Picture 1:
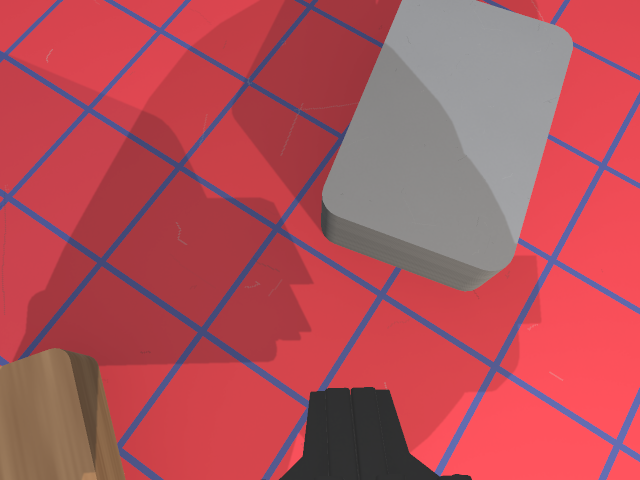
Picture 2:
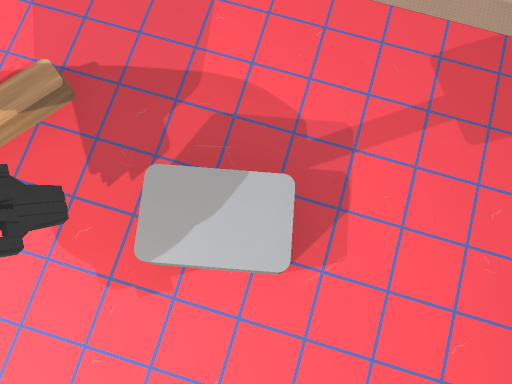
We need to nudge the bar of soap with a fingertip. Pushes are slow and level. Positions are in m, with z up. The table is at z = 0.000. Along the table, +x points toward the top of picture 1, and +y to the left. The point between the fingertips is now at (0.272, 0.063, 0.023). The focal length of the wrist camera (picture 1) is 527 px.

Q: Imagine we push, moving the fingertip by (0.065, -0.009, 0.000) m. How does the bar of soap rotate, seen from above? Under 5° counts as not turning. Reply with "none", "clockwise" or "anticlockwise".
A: clockwise
